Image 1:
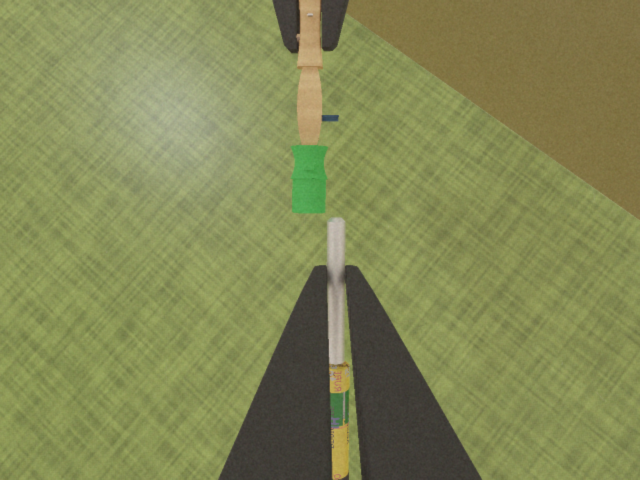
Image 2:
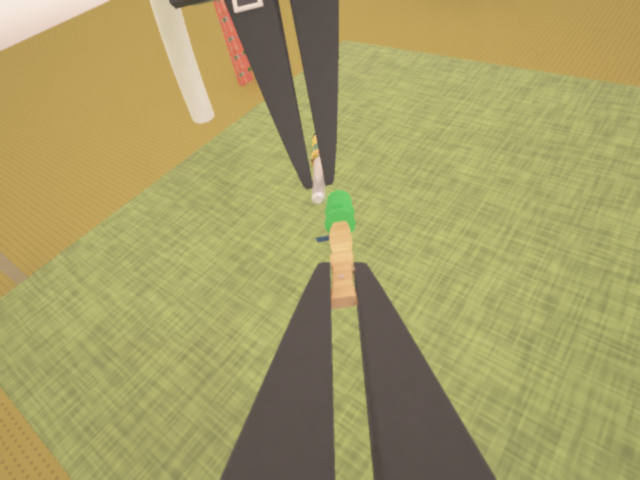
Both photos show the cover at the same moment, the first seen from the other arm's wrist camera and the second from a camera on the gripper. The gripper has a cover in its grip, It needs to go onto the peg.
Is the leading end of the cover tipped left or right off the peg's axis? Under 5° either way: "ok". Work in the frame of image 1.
ok
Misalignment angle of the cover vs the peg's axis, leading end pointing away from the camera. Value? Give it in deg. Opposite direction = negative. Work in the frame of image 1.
0
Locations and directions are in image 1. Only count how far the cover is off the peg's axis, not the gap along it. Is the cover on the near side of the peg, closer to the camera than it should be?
No
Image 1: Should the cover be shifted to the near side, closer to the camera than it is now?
Yes
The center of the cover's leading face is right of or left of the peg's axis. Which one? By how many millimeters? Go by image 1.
11.6 mm left
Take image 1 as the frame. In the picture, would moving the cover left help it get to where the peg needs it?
No
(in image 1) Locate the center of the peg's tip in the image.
[336, 217]
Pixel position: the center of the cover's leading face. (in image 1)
[308, 212]
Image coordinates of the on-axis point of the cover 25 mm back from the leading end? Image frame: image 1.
[309, 152]
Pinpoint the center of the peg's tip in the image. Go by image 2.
[318, 199]
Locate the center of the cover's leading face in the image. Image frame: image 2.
[339, 201]
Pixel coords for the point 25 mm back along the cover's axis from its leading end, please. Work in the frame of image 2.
[340, 221]
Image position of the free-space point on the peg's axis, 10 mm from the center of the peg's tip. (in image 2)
[318, 207]
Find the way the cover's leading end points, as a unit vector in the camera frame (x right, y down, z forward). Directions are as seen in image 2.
[0.02, -0.50, 0.87]
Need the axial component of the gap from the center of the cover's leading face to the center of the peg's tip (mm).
2.1
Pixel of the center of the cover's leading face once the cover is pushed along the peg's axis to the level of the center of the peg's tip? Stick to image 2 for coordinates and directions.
[339, 199]
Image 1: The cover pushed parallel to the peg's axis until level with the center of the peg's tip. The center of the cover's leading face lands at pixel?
[308, 217]
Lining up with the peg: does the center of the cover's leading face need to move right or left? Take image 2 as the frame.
left
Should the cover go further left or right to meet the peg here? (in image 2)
left
